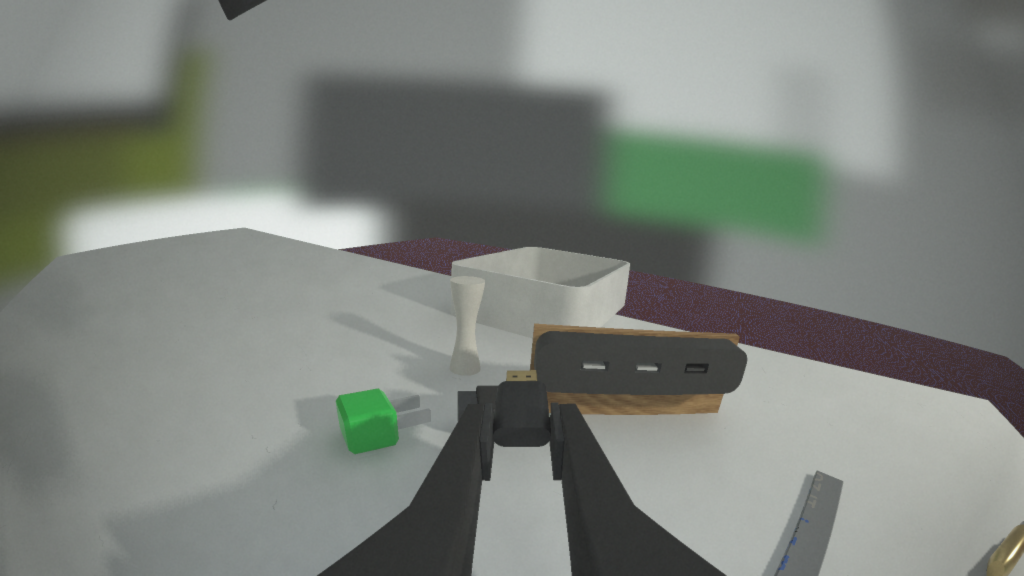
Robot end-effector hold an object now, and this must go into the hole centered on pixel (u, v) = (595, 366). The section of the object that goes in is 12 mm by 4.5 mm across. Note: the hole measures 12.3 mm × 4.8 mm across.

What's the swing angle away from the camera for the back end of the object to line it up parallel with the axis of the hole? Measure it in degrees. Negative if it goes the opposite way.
0
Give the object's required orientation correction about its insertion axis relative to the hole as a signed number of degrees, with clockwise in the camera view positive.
5°
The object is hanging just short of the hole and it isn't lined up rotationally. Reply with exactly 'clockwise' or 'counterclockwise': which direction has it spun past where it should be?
counterclockwise
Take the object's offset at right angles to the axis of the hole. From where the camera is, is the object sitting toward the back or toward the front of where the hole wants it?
front
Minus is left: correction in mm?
30.9 mm
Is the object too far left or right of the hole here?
left
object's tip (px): [521, 374]
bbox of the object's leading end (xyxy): [506, 369, 536, 379]
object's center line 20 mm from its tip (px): [521, 400]
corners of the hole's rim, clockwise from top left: [582, 360], [609, 361], [607, 371], [580, 370]
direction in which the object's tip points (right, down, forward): [0.02, -0.25, 0.97]
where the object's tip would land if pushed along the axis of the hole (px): [521, 365]
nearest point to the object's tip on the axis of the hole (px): [598, 375]
